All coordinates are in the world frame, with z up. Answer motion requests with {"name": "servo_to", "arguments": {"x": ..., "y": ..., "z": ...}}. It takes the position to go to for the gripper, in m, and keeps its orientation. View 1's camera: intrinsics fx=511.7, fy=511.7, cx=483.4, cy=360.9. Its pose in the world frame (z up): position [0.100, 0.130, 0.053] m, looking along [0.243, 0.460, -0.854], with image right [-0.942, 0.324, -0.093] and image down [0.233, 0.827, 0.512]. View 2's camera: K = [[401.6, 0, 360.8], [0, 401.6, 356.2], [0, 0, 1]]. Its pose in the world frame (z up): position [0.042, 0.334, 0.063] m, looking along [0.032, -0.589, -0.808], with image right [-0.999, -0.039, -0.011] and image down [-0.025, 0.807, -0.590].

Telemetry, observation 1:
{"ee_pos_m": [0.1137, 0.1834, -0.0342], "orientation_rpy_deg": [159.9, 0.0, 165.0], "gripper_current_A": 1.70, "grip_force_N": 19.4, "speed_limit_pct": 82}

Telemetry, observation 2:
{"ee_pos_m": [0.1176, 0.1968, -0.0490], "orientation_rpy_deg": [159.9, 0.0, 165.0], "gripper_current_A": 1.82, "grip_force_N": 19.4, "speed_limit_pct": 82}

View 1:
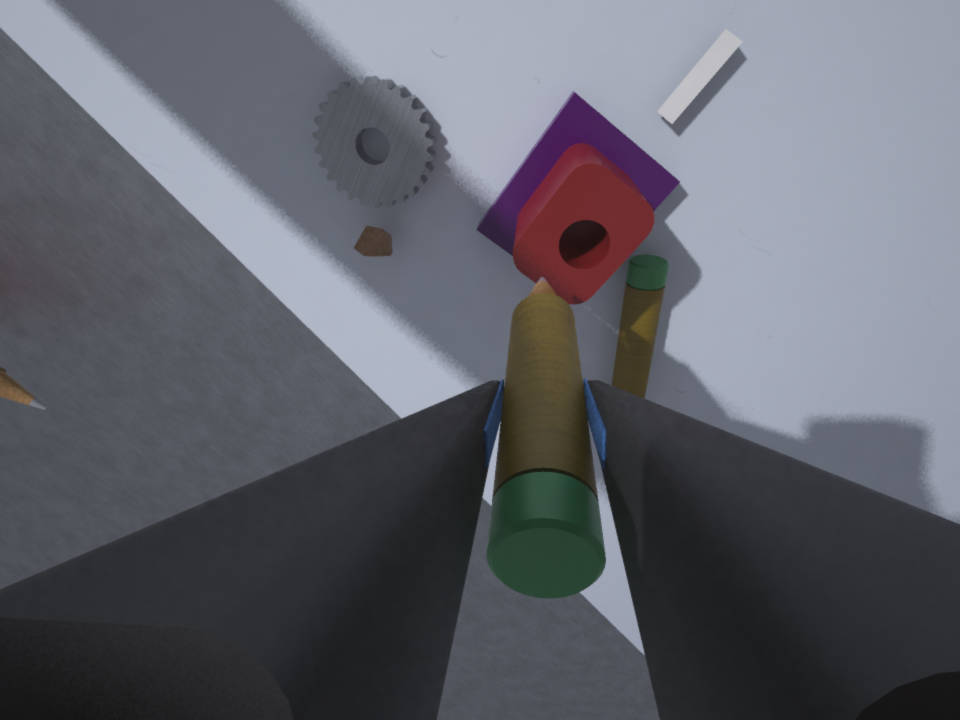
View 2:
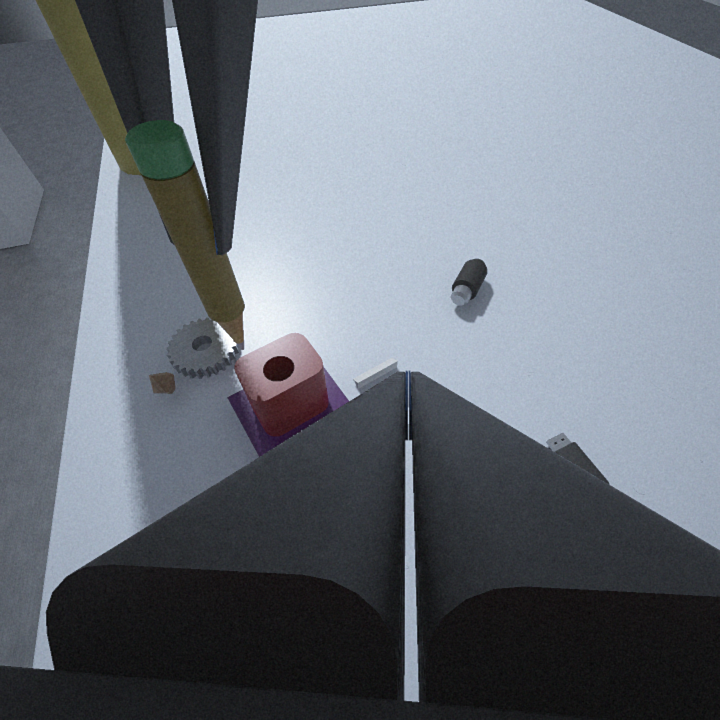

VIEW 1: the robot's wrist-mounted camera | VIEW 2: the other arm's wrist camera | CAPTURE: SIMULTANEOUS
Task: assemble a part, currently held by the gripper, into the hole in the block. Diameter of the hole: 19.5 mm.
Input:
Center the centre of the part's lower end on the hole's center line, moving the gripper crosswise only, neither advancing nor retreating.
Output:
{"name": "servo_to", "arguments": {"x": 0.1006, "y": 0.1958, "z": -0.0490}}

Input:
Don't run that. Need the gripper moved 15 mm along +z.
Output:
{"name": "servo_to", "arguments": {"x": 0.1176, "y": 0.1968, "z": -0.0340}}

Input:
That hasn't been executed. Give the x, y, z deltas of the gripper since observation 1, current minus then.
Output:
[0.0039, 0.0134, -0.0148]
